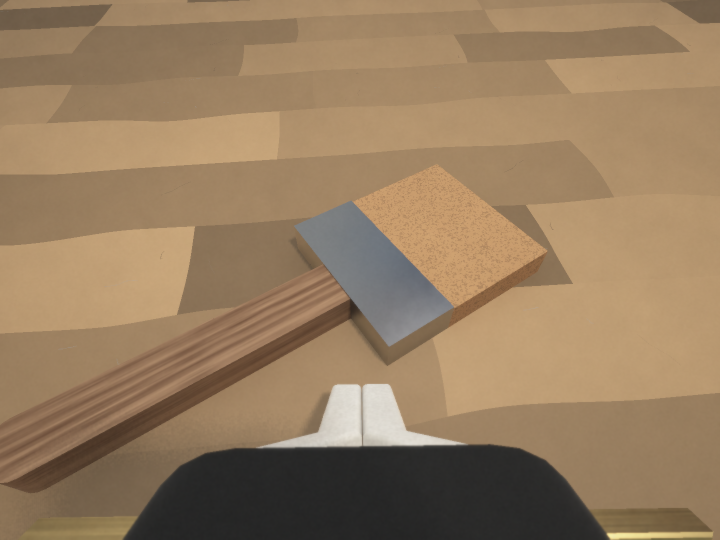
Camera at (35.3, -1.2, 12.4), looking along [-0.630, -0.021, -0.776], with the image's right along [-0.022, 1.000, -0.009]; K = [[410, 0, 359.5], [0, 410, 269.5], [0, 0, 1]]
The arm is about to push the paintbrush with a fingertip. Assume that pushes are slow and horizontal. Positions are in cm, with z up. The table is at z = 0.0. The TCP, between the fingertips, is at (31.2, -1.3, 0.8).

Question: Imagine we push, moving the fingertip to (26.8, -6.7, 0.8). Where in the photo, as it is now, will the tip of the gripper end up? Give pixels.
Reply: (212, 288)

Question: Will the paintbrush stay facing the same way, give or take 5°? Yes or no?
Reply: No
